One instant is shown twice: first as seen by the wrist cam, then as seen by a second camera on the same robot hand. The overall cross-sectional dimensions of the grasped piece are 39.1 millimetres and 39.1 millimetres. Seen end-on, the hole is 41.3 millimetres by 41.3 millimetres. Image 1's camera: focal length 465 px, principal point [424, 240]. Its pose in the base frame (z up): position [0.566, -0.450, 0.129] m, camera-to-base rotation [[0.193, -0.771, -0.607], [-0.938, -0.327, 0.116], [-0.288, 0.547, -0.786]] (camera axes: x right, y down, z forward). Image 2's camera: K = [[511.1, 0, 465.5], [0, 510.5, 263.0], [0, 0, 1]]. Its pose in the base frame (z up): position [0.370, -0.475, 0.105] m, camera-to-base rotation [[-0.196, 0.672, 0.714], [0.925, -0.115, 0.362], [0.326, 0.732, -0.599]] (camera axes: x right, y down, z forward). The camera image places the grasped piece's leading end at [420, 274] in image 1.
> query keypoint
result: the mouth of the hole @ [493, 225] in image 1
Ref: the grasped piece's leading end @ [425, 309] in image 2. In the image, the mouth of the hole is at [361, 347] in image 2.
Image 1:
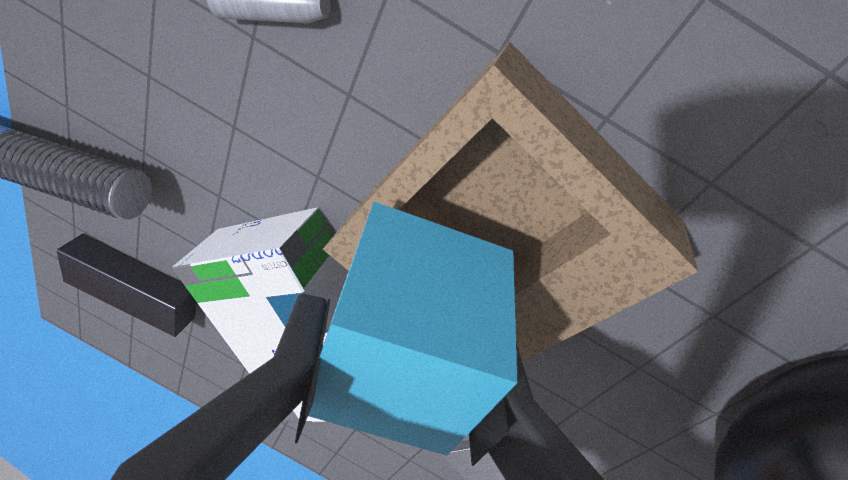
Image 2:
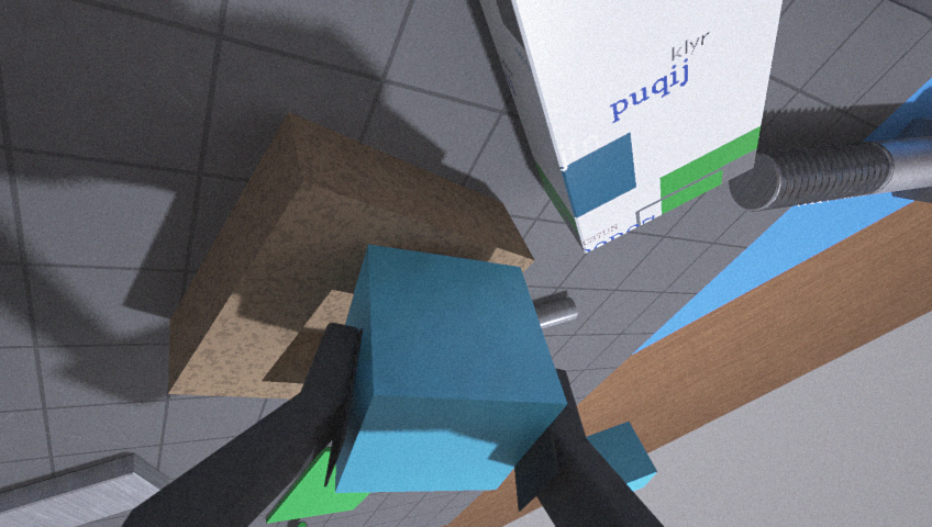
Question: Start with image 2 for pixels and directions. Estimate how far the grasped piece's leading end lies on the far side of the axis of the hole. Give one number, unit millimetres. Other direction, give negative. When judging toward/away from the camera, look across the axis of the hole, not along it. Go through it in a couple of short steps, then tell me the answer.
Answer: Image 2: leading end at [425, 309], hole at [361, 347]
Image 1: leading end at [420, 274], hole at [493, 225]
Let g be the gap along the axis, d the offset away from image 2's camera, and s the offset to the right in image 2
s ≈ 19.7 mm
In image 2 it looks -5.2 mm out along the axis: 0.85 g + 0.53 d - 0.04 s = -5.2
In image 1 it looks 19.7 mm out along the axis: 0.55 g - 0.82 d + 0.19 s = 19.7
Solving: g = 4.9 mm, d = -16.2 mm
Answer: -16.2

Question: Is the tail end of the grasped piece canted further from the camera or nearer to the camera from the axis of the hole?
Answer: nearer

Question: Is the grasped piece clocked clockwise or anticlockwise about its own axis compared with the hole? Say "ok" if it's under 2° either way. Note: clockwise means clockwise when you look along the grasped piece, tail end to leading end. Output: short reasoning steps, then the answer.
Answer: Across its leading end, its midline runs from [351, 301] to [492, 316]
Matched to the hole, that would run from [360, 284] to [481, 330]
So it's rolled about 19° anticlockwise
Answer: anticlockwise

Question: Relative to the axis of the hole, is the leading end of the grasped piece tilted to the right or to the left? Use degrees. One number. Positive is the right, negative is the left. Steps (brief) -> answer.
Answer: Leading end at [425, 309]
30 mm back along its center line: [439, 409]
If it were straight, that would be at [461, 411]
The difference has a component of 21.4 px to the left
At about 4.42 px/mm, that's 21.4 / 4.42 = 4.8 mm
Its tail end leans asin(4.8 / 30) = 9° that way, so its leading end points to the right
Answer: 9
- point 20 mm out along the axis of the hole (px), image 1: [478, 270]
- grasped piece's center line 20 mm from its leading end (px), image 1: [410, 329]
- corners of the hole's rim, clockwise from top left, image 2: [332, 289], [456, 314], [382, 388], [261, 381]
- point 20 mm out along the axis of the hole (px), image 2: [376, 409]
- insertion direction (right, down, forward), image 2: [-0.33, -0.73, 0.60]
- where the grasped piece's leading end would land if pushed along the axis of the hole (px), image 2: [420, 295]
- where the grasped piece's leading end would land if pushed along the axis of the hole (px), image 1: [425, 264]

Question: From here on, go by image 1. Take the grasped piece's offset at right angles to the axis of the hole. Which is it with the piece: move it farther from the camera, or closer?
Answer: Move it closer to the camera, 21.7 mm.
